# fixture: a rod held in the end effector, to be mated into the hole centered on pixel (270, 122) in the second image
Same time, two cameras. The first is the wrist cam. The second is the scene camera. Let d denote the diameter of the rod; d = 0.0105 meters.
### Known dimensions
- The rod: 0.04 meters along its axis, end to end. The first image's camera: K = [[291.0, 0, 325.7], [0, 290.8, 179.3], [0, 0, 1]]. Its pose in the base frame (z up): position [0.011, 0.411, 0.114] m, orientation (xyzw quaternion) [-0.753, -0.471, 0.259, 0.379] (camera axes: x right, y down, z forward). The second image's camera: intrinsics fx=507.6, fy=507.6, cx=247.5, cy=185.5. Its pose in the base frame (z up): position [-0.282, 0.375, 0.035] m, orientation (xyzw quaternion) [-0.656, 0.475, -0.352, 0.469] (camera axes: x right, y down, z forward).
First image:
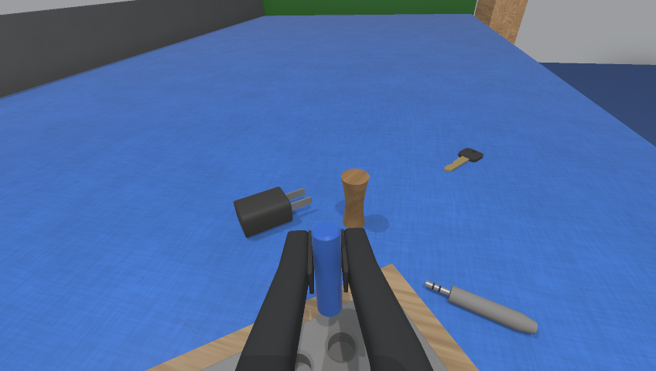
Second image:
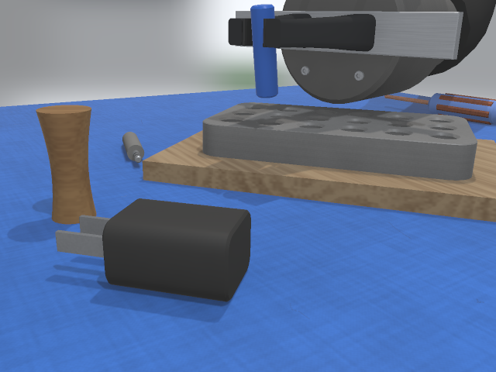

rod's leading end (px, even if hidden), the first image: x=329, y=307
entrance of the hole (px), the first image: x=341, y=344
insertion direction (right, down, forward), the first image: [0.03, 0.82, 0.58]
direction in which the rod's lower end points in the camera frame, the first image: [0.04, 0.89, 0.46]
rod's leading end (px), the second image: x=267, y=95
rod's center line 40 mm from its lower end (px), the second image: x=262, y=5
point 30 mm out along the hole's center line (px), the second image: x=272, y=59
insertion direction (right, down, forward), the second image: [-0.02, 0.95, 0.31]
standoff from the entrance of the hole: 14.3 mm
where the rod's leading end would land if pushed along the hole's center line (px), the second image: x=266, y=125
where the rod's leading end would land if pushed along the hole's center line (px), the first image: x=330, y=325

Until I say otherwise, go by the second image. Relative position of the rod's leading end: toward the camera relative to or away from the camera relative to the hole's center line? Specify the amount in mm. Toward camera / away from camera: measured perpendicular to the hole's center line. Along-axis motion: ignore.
toward, 9.3 mm

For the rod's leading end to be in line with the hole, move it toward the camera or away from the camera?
away

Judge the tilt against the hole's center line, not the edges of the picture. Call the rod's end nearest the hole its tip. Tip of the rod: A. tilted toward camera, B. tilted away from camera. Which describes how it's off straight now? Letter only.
B

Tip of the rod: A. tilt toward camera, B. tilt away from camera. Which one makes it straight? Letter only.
A

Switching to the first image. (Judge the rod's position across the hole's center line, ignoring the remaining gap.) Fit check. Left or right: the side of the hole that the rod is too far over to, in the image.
Left

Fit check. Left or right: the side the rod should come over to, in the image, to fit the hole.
Right
